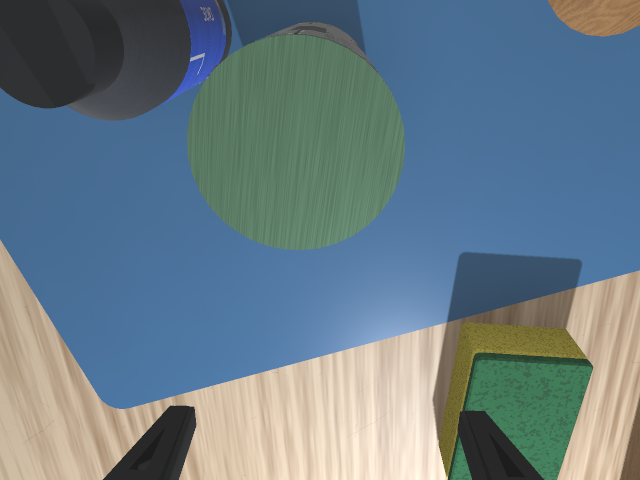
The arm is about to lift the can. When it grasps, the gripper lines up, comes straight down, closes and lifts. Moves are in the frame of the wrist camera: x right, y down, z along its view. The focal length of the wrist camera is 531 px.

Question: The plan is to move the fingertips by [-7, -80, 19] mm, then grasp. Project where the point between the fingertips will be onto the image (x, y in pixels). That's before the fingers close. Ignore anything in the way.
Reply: [302, 117]

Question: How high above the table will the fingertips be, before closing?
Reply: 108 mm

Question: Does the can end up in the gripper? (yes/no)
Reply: yes

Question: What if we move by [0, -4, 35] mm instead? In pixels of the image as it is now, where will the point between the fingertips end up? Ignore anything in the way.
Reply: [325, 368]

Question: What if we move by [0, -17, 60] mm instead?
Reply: [324, 317]

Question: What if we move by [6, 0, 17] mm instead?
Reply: [346, 397]

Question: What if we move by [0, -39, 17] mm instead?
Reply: [325, 260]

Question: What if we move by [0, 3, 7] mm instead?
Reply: [326, 420]

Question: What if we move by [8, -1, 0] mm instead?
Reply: [357, 412]

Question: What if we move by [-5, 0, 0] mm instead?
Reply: [305, 417]

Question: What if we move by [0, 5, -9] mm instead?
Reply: [327, 451]
